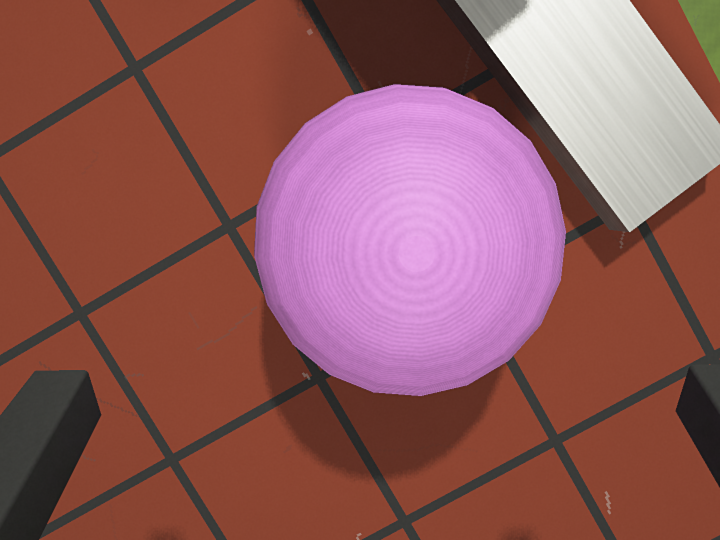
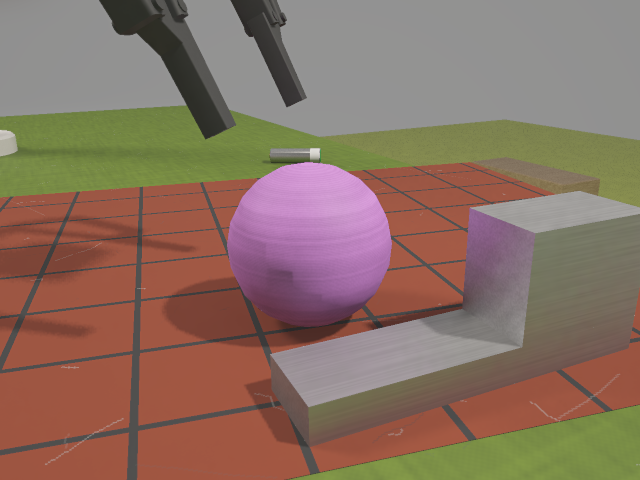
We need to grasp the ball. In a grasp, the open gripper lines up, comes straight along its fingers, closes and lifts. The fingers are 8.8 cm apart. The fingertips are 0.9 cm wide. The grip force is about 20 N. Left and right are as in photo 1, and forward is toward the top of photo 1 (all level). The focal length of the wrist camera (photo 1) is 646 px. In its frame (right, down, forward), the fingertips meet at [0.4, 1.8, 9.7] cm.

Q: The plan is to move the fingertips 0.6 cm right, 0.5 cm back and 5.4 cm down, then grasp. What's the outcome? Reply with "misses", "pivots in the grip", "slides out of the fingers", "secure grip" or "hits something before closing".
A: slides out of the fingers

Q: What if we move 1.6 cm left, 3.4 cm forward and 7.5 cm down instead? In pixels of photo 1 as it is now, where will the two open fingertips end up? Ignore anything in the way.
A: [150, 181] and [487, 176]

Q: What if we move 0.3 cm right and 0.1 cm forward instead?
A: [113, 390] and [703, 385]

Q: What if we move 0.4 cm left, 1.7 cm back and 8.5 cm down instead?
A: [212, 361] and [522, 358]
